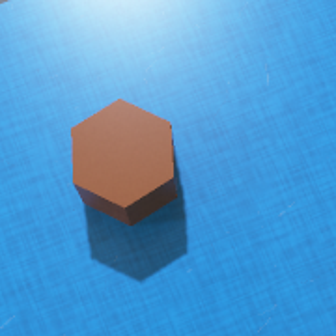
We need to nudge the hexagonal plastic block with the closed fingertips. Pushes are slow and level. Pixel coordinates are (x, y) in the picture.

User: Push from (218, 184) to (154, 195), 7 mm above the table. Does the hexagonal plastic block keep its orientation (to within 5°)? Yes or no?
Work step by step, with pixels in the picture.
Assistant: In the picture, it goes mostly left.
The center of mass is at (125, 164). Projected to the push's height, it's at (127, 169).
The push's line passes below the center of mass.
Pushing left, below the center of mass, turns it clockwise.
Answer: No
